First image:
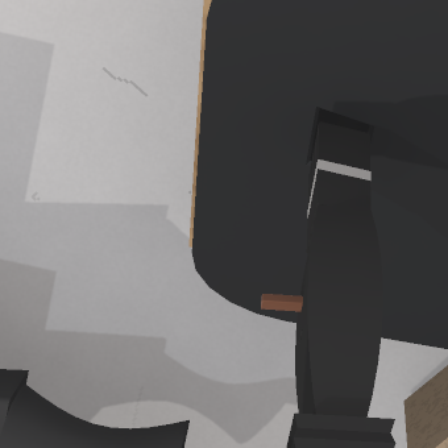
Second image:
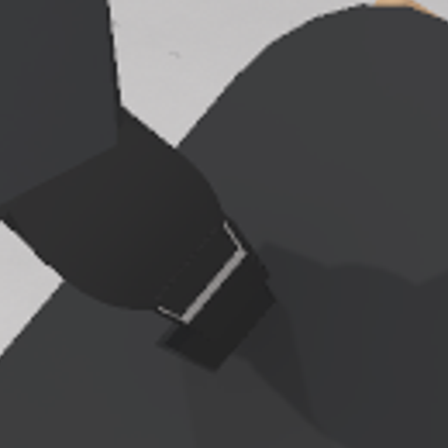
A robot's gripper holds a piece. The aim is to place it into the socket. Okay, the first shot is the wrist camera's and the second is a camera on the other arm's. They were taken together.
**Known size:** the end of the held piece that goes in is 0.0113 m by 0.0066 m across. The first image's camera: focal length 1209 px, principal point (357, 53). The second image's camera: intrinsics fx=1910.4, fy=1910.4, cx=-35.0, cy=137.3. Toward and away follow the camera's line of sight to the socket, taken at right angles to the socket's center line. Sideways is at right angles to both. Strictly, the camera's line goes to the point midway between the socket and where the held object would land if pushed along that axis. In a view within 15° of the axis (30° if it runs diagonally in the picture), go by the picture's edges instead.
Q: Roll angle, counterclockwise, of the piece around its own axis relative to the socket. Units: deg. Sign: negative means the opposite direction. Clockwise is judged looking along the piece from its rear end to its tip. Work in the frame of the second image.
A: 0

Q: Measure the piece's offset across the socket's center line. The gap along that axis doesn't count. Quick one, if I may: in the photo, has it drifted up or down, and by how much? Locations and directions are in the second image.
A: Up, 2 mm

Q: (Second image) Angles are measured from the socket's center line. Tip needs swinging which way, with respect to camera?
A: Toward the camera.

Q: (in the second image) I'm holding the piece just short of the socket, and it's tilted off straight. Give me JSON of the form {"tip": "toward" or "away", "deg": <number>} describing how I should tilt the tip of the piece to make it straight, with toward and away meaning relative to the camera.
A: {"tip": "toward", "deg": 7}
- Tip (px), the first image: (339, 148)
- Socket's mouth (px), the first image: (340, 141)
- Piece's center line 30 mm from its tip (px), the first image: (337, 371)
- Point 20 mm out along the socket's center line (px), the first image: (318, 276)
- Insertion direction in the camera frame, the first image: [0.12, -0.75, 0.66]
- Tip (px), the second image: (220, 289)
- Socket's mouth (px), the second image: (220, 315)
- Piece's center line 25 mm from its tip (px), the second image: (93, 190)
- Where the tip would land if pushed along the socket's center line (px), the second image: (234, 300)
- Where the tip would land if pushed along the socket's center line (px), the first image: (342, 133)

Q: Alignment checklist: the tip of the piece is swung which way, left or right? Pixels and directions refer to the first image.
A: left

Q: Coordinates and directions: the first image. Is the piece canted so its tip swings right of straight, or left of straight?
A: Left

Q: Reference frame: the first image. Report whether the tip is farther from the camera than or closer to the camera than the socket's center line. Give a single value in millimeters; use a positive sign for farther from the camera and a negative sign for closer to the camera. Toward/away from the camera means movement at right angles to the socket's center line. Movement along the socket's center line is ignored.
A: -2

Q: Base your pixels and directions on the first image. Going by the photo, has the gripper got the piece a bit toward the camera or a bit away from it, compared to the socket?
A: A bit toward the camera, 2 mm.
